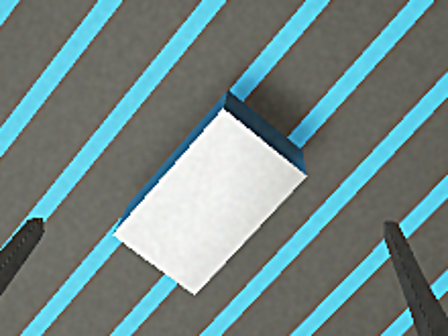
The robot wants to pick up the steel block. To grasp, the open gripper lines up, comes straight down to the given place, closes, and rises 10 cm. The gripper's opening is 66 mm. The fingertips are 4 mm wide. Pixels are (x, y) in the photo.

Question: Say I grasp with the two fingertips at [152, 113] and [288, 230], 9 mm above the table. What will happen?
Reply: It's held firmly, and lifts cleanly.
